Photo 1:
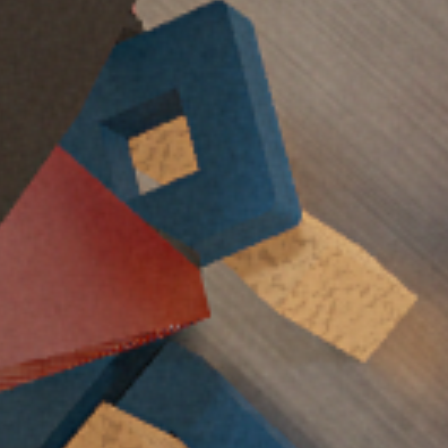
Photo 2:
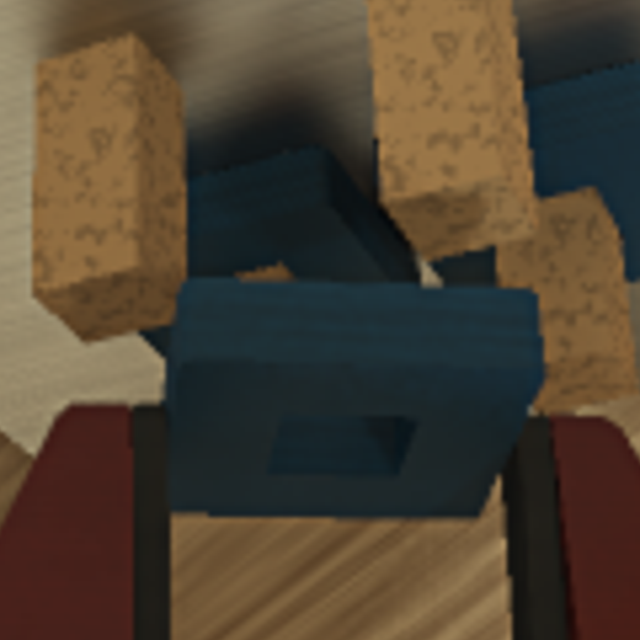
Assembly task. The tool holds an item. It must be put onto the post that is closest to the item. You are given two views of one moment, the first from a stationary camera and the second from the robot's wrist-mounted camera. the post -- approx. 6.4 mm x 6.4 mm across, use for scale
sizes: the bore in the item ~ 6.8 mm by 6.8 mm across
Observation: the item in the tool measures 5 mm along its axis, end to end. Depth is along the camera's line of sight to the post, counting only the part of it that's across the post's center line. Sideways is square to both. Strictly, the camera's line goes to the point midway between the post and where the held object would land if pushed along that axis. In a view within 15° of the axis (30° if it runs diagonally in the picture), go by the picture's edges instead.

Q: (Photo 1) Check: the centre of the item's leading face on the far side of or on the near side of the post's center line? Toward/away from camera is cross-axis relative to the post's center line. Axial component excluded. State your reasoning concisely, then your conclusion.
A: Photo 1: leading end at (177, 163), post at (275, 251)
Photo 2: leading end at (337, 365), post at (461, 219)
Let g be the gap along the axis, d the offset away from photo 1's camera, and s the offset downward in photo 1
s ≈ -1.8 mm
In photo 1 it looks 9.6 mm out along the axis: 0.52 g + 0.85 d = 9.6
In photo 2 it looks 6.8 mm out along the axis: 0.85 g + 0.23 d + 0.47 s = 6.8
Solving: g = 7.1 mm, d = 6.9 mm
Final answer: Far side
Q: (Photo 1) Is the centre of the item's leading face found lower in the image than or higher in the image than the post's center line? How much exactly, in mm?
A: Higher, 1.8 mm
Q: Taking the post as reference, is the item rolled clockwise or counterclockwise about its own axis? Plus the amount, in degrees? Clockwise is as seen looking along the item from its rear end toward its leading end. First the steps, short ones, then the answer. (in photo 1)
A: Across its leading end, its midline runs from (77, 207) to (278, 118)
Matched to the post, that would run from (102, 254) to (251, 72)
So it's rolled about 30° clockwise
Final answer: Clockwise, 30°
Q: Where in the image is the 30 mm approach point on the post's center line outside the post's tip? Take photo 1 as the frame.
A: (80, 134)
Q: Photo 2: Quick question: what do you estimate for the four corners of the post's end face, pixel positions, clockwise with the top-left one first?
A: (382, 203), (500, 174), (539, 234), (425, 261)
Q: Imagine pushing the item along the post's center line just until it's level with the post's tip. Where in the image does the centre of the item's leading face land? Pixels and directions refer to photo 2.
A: (330, 245)
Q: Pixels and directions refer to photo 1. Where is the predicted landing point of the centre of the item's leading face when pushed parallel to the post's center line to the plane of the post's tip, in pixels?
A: (220, 190)
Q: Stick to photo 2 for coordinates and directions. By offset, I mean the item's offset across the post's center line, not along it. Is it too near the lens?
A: No
